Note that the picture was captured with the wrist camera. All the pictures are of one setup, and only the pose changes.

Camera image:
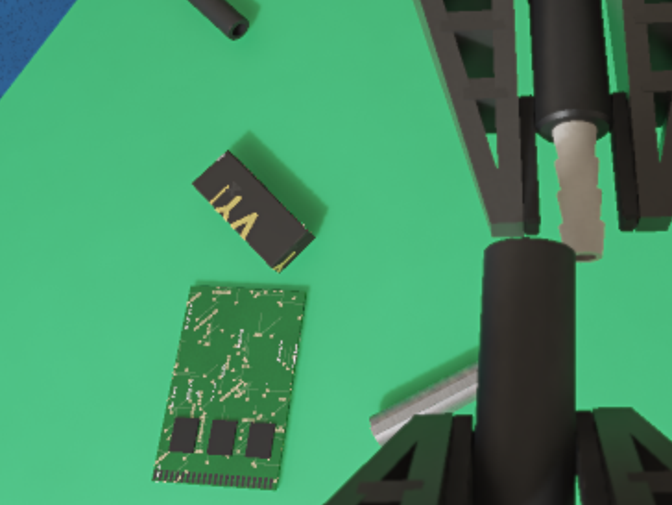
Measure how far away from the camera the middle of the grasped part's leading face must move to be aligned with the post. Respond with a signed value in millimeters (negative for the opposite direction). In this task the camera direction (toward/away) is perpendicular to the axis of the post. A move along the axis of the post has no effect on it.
9.8

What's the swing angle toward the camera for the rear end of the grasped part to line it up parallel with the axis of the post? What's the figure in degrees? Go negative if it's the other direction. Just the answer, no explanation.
-1
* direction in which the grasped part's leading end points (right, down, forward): [0.04, -0.89, 0.45]

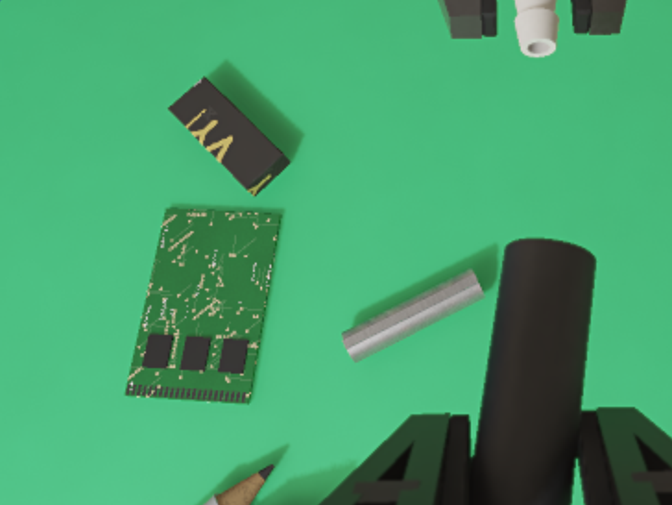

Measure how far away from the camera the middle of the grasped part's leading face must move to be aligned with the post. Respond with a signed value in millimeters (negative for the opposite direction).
1.6
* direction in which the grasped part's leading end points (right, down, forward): [0.15, -0.89, 0.43]

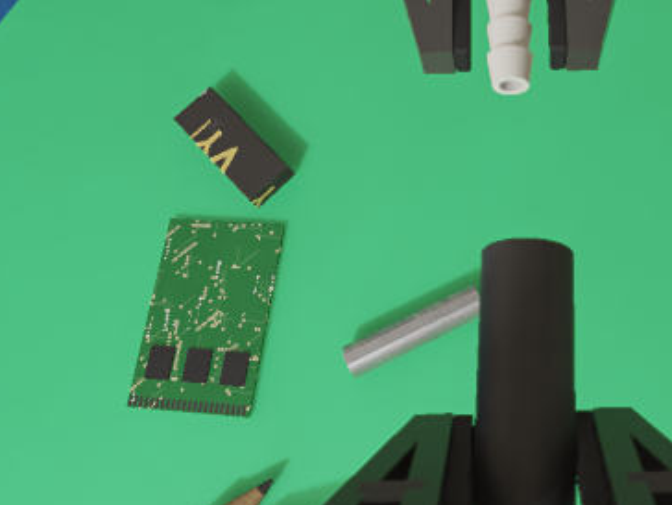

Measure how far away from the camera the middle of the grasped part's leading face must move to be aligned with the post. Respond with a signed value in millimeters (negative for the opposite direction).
0.5

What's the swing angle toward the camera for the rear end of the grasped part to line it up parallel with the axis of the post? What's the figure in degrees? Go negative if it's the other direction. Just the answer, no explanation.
0
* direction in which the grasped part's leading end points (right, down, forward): [0.03, -0.90, 0.44]

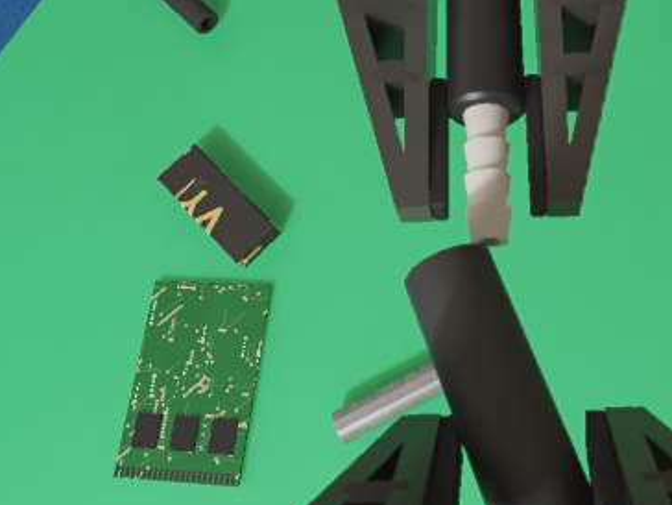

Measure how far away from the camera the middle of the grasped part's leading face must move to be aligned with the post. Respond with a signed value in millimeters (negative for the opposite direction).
4.2

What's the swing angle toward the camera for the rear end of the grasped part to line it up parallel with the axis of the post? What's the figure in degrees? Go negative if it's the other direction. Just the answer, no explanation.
-6
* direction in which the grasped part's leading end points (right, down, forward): [-0.38, -0.79, 0.49]

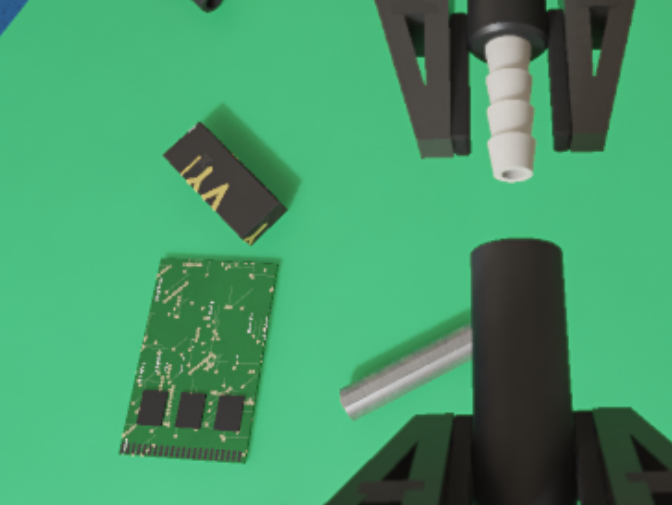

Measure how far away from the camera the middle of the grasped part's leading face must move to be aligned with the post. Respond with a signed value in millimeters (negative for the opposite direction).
0.0

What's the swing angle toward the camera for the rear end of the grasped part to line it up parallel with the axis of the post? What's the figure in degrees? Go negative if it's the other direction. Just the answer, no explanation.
0
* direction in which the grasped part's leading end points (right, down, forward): [-0.03, -0.90, 0.44]

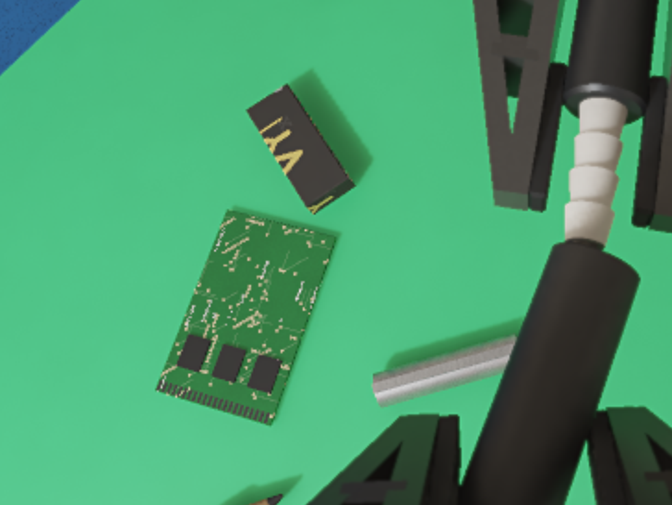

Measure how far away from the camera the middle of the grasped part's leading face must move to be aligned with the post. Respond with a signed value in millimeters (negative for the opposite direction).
0.3

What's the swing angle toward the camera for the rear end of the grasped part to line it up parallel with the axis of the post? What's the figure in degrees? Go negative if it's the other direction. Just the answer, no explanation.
0
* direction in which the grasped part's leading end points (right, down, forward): [0.37, -0.85, 0.38]
